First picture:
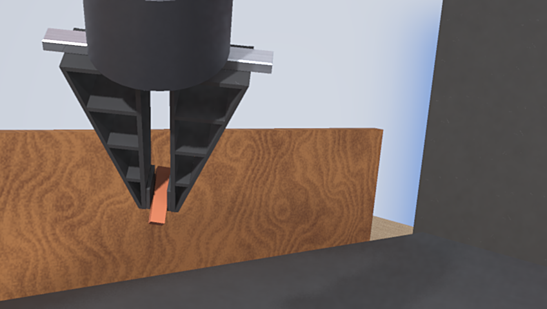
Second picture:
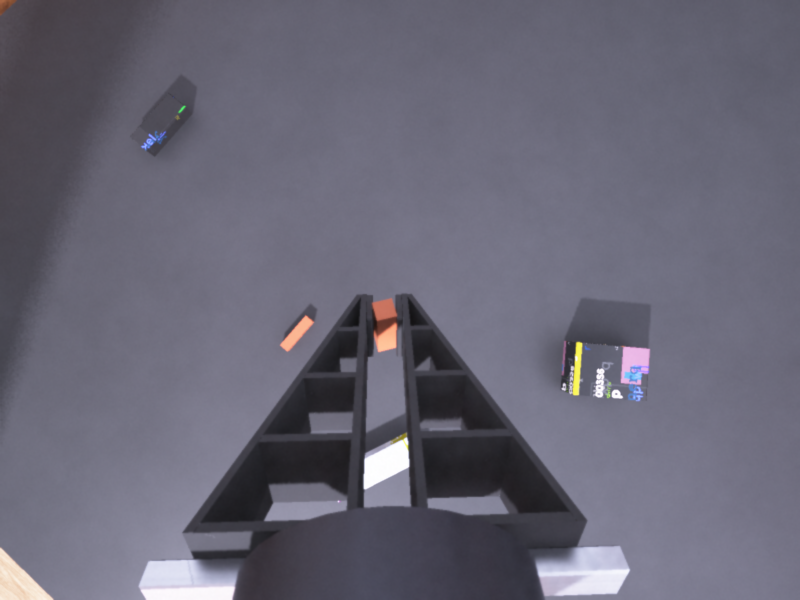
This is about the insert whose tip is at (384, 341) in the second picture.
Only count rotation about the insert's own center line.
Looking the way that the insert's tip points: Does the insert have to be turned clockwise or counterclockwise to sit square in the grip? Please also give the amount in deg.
13.7° clockwise
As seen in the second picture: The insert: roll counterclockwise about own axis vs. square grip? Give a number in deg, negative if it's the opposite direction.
13.7
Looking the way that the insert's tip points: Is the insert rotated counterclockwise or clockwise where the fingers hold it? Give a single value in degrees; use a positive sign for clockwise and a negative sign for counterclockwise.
-13.7
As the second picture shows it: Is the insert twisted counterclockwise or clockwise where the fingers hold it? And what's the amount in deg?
13.7° counterclockwise
